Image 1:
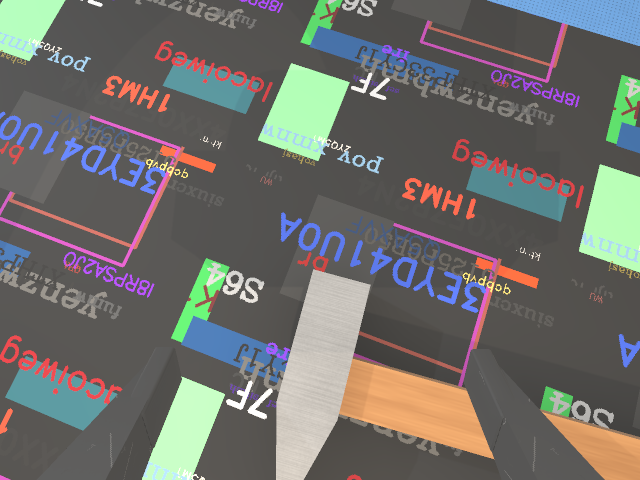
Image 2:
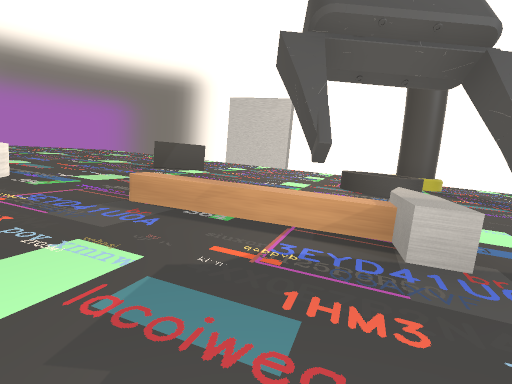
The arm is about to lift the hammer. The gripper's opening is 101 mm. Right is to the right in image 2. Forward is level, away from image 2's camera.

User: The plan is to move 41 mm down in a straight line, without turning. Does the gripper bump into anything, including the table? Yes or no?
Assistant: Yes
